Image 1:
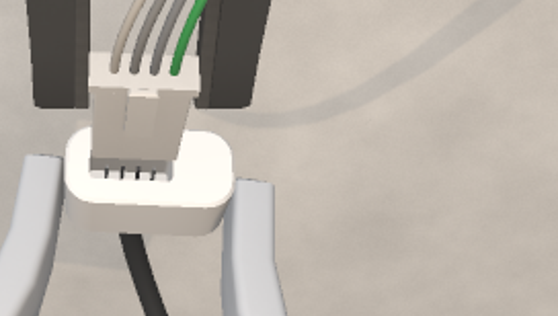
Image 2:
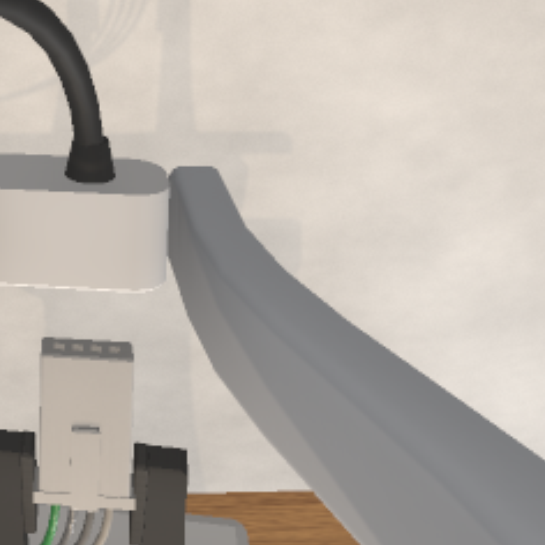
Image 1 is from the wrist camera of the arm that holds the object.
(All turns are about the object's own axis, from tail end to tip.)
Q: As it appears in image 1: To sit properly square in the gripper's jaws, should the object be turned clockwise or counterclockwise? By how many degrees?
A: 3 degrees counterclockwise
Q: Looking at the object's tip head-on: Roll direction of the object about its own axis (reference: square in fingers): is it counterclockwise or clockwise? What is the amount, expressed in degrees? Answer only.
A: 3 degrees counterclockwise
